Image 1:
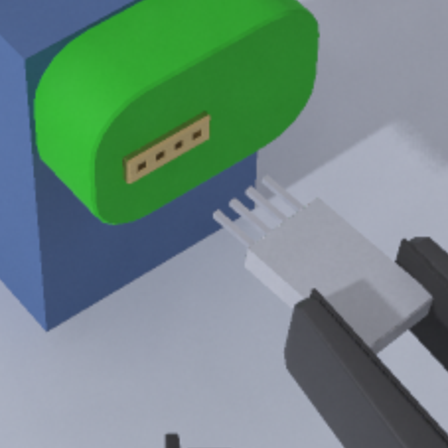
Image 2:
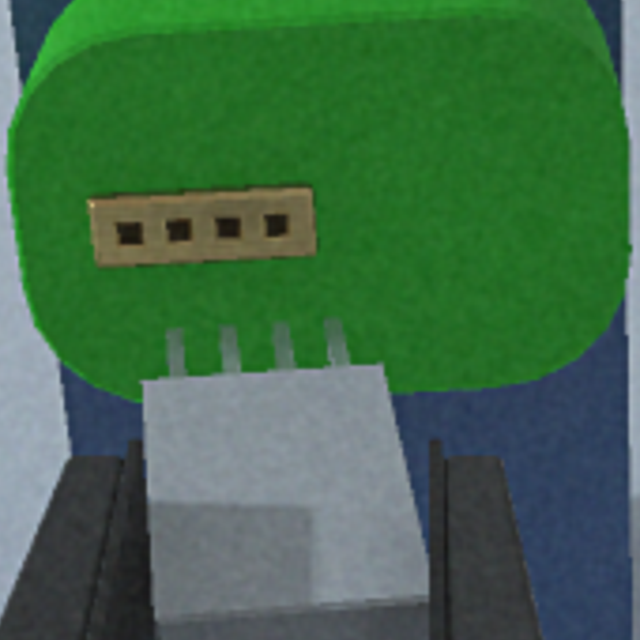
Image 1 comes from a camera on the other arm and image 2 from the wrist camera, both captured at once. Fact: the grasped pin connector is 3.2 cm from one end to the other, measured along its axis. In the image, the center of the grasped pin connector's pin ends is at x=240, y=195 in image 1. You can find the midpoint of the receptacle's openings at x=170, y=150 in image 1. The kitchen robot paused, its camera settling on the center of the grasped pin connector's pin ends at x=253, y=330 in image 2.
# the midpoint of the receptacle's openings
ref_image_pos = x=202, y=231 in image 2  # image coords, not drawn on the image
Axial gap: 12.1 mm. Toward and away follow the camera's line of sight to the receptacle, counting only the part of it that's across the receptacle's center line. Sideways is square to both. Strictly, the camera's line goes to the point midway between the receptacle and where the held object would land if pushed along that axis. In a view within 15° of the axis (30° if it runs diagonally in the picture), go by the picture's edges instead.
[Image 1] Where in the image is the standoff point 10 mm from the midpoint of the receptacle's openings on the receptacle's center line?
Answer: x=210, y=190
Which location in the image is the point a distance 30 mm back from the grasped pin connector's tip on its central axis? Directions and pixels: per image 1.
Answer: x=385, y=321
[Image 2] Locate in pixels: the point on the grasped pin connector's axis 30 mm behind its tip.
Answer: x=293, y=613
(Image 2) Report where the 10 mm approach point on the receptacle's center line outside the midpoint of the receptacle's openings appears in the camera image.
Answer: x=191, y=290
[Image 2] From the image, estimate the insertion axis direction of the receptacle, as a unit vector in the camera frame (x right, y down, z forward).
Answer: [-0.02, -0.41, 0.91]
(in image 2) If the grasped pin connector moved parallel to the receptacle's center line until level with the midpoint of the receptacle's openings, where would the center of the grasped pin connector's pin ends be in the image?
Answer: x=262, y=255
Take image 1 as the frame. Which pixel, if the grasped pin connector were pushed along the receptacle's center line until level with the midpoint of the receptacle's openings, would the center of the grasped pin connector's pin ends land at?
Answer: x=191, y=148
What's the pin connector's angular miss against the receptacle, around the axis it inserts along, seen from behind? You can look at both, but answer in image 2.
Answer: 3 degrees clockwise
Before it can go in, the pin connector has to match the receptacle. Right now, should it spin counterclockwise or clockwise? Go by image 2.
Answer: counterclockwise
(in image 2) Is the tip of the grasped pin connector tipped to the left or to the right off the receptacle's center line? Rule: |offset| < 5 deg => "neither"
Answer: left
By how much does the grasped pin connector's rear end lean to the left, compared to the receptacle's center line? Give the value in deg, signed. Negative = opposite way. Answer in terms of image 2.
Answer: -8
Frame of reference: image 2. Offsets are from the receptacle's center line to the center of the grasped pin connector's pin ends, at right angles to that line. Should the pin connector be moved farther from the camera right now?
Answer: No
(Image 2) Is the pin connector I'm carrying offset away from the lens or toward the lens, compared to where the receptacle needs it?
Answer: It's offset away from the lens.
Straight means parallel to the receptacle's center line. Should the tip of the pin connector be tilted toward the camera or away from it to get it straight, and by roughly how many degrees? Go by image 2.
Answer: Away from the camera, 4°
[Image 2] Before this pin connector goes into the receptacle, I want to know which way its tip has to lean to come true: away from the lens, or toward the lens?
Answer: Away from the lens
